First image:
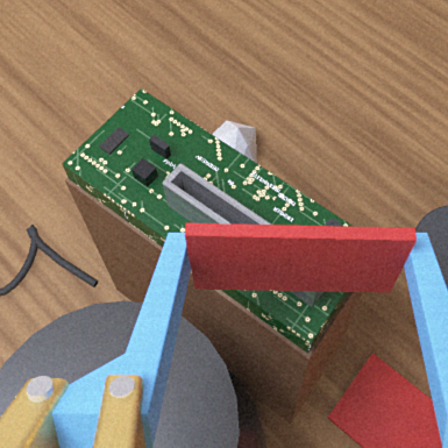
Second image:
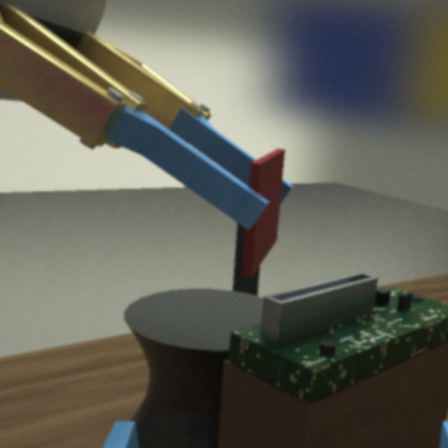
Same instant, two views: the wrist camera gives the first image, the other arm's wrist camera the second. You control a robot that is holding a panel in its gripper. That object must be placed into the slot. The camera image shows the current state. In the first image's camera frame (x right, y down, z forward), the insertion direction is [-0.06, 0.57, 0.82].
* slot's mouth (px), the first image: [244, 223]
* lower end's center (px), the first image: [293, 285]
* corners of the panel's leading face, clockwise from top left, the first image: [196, 278], [389, 281], [390, 292], [195, 289]
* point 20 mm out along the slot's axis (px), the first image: [244, 194]
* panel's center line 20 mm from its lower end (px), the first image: [297, 258]
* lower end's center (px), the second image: [261, 257]
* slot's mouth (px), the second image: [325, 286]
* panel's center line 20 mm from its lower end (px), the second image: [266, 202]
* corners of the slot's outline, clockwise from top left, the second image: [270, 296], [362, 273], [372, 277], [280, 300]
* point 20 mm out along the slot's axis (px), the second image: [331, 235]
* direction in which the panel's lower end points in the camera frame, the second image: [-0.09, 0.94, 0.31]
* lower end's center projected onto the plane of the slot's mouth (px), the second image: [258, 289]
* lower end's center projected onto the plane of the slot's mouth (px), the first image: [291, 300]
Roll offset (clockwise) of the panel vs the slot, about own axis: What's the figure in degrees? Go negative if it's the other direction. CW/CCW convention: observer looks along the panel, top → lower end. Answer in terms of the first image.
-35
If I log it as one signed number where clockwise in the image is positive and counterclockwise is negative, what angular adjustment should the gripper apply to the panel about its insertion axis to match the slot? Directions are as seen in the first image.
35°
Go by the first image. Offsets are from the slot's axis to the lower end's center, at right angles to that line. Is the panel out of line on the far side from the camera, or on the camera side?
On the camera side, 23.0 mm.
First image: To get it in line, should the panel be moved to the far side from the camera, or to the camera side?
To the far side from the camera, 23.0 mm.
